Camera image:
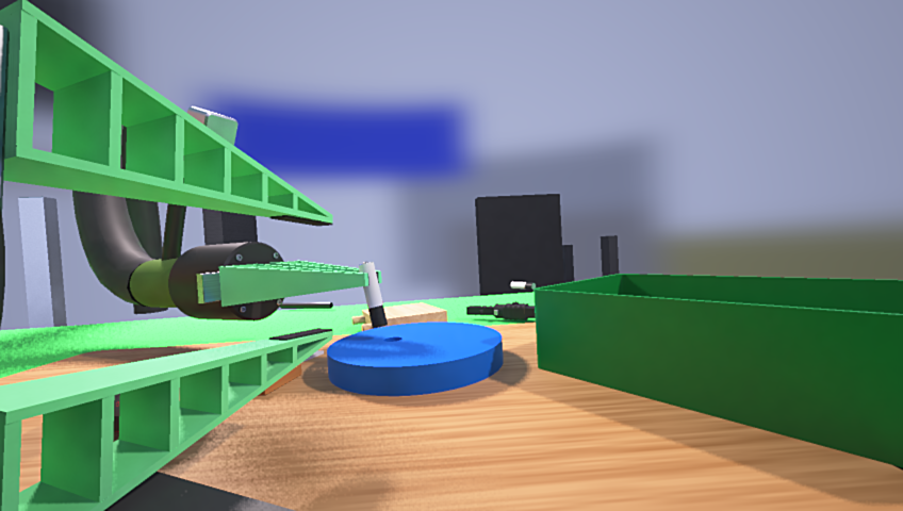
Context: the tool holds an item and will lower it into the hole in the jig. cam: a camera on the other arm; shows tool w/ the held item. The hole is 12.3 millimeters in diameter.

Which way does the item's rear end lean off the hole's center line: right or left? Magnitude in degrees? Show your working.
Tip at [380, 326]
30 mm back along its center line: [370, 283]
If it were straight, that would be at [377, 282]
The difference has a component of 7.3 px left
At about 1.5 px/mm, that's 7.3 / 1.5 = 4.9 mm
Its rear end leans asin(4.9 / 30) = 9° that way, so its tip points right
Answer: left, 9°

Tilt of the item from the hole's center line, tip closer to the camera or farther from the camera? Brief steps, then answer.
If it were straight, the item would be seen about 79° from end-on
It's seen about 86° from end-on
Its rear end leans 86 - 79 = 7° farther from the camera, so its tip points closer to the camera
Answer: closer
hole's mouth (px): [393, 339]
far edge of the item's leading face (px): [380, 326]
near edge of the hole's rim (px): [393, 341]
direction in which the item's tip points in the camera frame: [0.24, 0.97, -0.06]
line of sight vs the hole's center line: 77°
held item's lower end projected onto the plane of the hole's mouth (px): [380, 338]
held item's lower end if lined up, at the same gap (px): [392, 327]
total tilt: 12°
